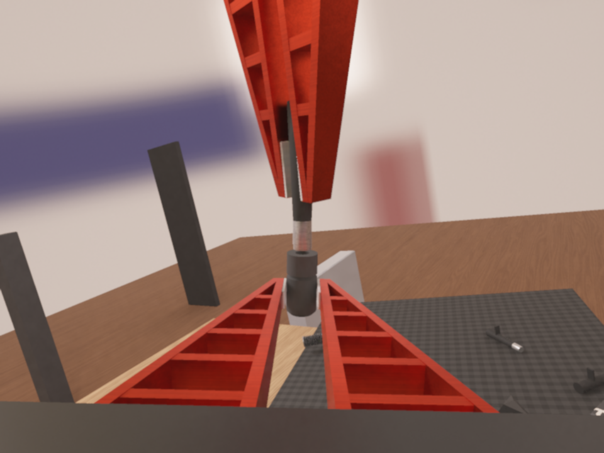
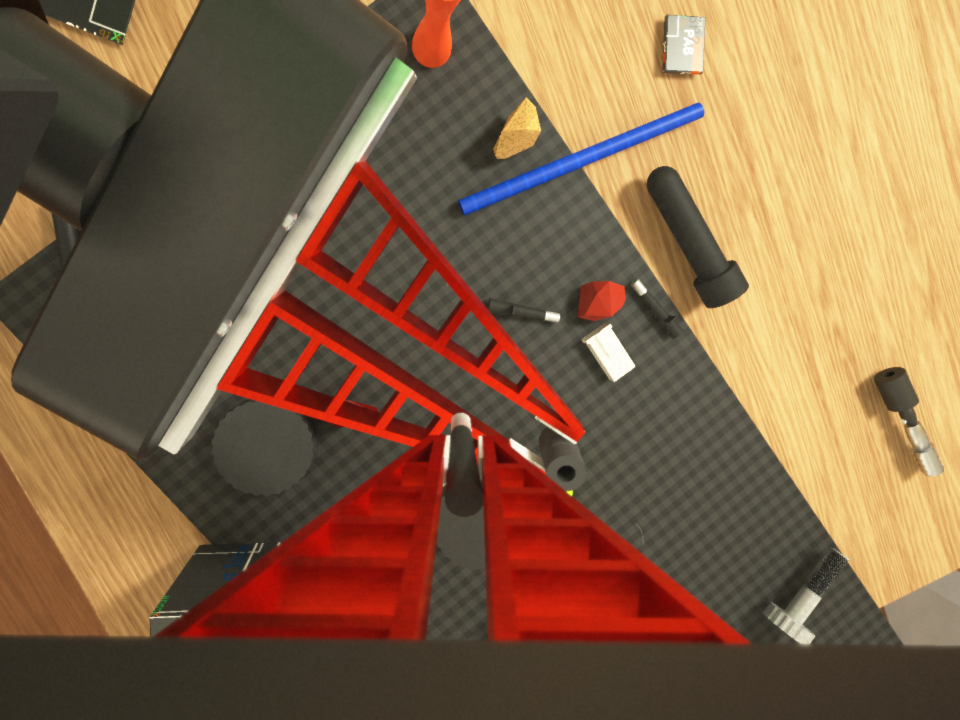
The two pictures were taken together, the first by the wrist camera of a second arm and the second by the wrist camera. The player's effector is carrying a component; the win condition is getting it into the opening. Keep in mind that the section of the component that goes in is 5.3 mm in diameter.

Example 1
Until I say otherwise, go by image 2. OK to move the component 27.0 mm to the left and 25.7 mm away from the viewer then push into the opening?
Not yet. That move goes the wrong way. Tilt the component's rear end 2 deg to the left, pivoting on its tip. Move the component 27.0 mm to the right and 25.7 mm away from the viewer. Then push it straight in.
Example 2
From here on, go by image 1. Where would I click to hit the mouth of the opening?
(302, 252)
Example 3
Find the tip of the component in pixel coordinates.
(302, 249)
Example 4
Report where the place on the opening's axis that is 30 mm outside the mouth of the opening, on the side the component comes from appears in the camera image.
(303, 173)
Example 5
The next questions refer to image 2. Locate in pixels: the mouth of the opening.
(566, 473)
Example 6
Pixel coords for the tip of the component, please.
(460, 421)
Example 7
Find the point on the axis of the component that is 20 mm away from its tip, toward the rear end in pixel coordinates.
(462, 455)
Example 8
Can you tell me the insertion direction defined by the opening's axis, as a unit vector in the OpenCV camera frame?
[-0.01, -0.31, 0.95]
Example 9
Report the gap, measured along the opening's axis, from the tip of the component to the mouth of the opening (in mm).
10.7
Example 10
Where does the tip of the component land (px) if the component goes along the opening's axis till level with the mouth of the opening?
(461, 406)
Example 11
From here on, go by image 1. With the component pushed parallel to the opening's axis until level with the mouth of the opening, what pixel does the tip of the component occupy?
(301, 285)
